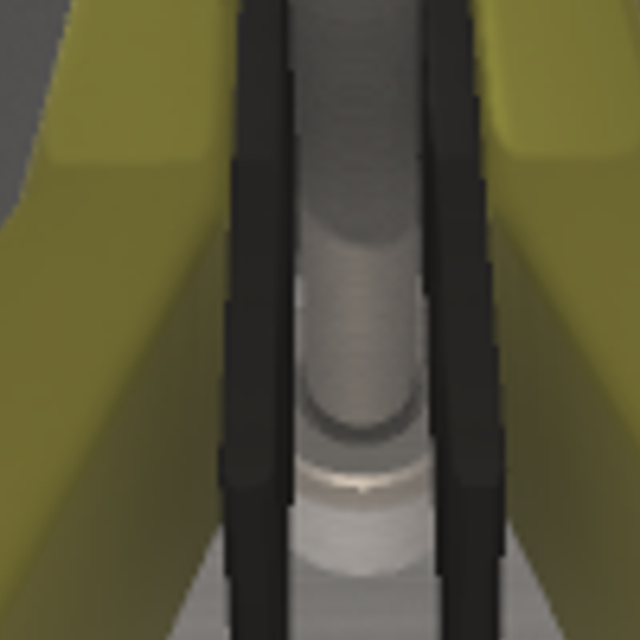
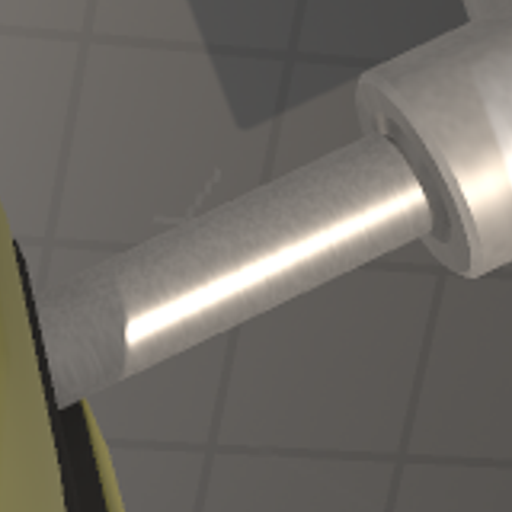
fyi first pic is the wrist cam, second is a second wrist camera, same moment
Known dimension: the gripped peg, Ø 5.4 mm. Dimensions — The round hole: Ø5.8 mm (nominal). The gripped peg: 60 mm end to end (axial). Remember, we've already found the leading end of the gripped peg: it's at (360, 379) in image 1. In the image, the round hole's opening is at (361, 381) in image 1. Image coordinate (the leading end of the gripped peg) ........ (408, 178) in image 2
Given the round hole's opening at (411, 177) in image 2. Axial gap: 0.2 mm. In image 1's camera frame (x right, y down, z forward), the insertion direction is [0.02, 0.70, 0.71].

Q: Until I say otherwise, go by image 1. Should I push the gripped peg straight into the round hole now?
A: Yes. It's lined up and straight, so slide it straight in.
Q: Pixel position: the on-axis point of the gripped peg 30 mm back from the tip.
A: (354, 10)
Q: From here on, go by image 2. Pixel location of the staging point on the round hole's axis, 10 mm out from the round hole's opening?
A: (229, 264)
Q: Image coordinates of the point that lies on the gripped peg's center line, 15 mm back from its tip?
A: (135, 309)
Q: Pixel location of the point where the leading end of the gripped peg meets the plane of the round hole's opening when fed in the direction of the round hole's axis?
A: (411, 177)
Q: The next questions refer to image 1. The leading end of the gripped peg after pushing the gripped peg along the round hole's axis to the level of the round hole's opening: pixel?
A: (360, 381)
